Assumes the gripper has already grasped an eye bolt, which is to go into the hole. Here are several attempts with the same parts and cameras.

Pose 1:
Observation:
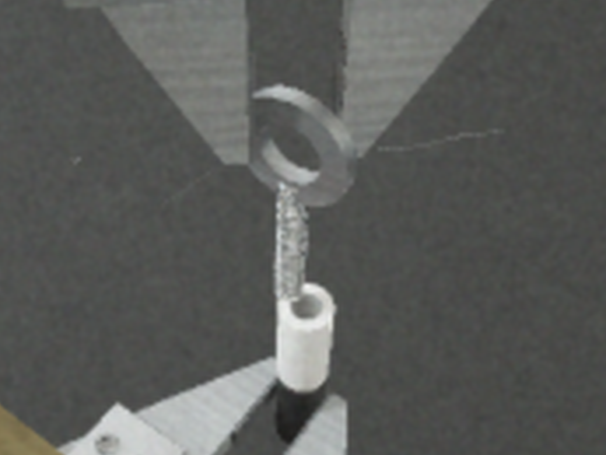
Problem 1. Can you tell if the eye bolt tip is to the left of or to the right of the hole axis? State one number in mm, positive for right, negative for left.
-3.1
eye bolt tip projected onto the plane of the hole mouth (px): (288, 306)
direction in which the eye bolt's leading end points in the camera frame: [0.05, 0.71, 0.70]

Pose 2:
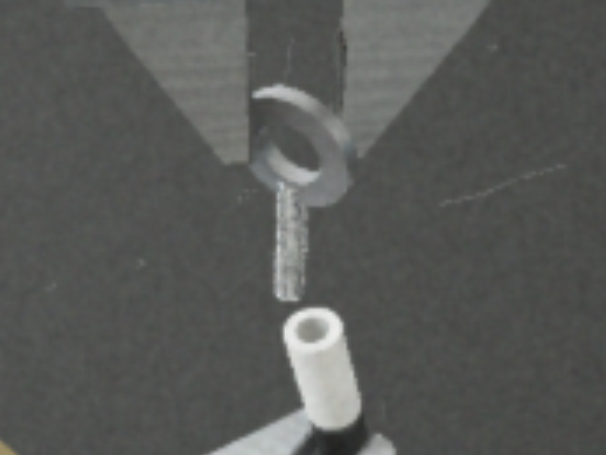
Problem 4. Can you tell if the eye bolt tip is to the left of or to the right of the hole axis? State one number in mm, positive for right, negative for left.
-2.0
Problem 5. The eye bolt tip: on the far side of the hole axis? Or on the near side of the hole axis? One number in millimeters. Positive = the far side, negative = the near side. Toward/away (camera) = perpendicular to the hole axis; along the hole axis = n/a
6.4
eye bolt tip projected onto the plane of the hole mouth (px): (293, 306)
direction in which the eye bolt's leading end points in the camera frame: [0.05, 0.71, 0.70]

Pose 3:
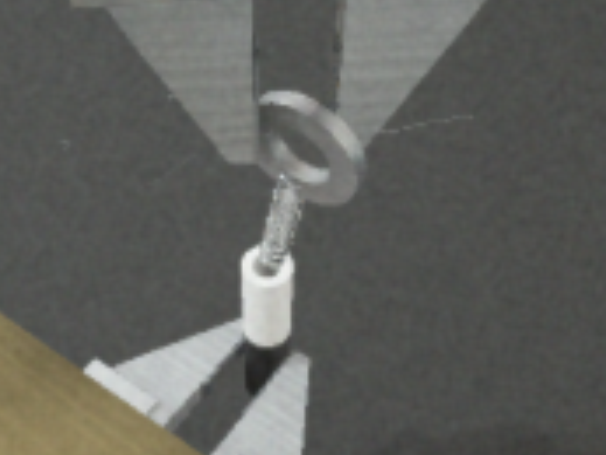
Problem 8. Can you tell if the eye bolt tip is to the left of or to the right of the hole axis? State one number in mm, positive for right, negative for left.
1.0
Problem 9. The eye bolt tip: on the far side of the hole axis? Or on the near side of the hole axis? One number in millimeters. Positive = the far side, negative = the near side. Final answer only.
-5.6
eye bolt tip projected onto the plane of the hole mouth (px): (272, 289)
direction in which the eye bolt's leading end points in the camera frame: [-0.06, 0.55, 0.84]

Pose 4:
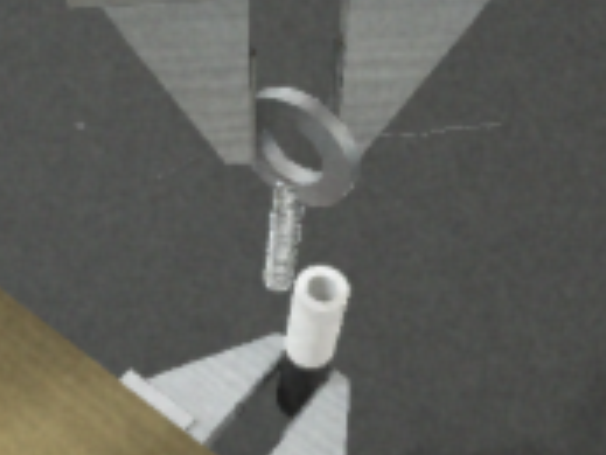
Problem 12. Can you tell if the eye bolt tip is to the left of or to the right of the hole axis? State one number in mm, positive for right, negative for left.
-8.0
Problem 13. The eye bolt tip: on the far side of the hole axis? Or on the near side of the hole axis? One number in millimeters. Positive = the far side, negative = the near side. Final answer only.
-5.3
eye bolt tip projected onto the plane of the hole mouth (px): (274, 303)
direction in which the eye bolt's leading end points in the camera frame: [-0.01, 0.67, 0.74]

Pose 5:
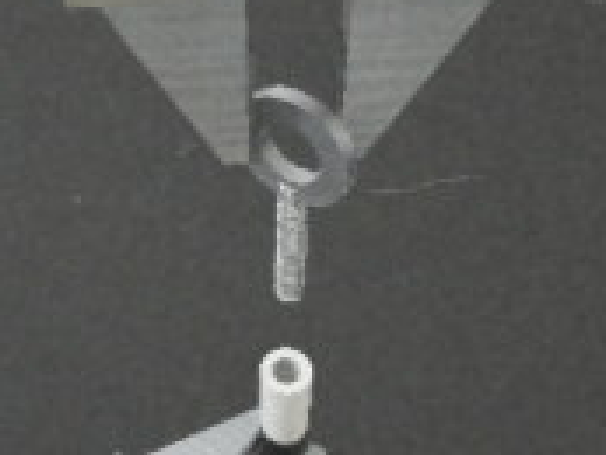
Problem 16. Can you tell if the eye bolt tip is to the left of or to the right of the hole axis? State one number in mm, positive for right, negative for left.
0.0
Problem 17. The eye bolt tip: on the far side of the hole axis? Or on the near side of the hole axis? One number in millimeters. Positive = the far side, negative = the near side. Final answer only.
0.0
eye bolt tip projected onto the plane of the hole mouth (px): (286, 370)
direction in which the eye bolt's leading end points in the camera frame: [0.05, 0.71, 0.70]

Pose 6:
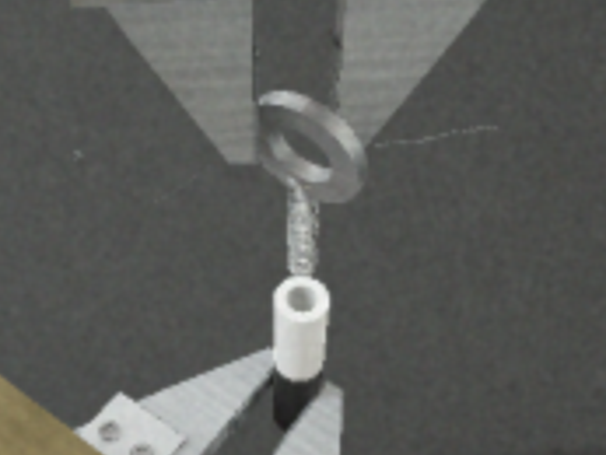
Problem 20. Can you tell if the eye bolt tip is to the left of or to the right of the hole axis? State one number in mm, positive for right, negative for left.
-0.2
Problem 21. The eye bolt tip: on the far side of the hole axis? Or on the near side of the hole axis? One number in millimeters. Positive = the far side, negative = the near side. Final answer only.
1.3
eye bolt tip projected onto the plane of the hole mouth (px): (301, 292)
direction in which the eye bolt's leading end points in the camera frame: [0.08, 0.60, 0.80]
